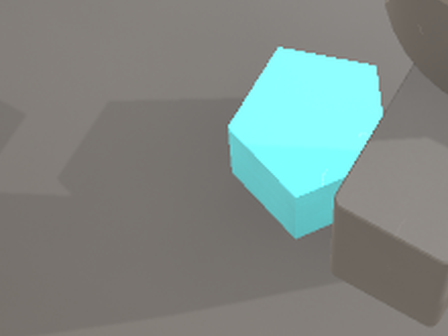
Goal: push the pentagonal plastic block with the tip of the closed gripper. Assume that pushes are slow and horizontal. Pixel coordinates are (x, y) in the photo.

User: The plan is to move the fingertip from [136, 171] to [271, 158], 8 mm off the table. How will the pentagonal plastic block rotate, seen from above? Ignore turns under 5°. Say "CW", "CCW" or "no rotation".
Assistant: no rotation
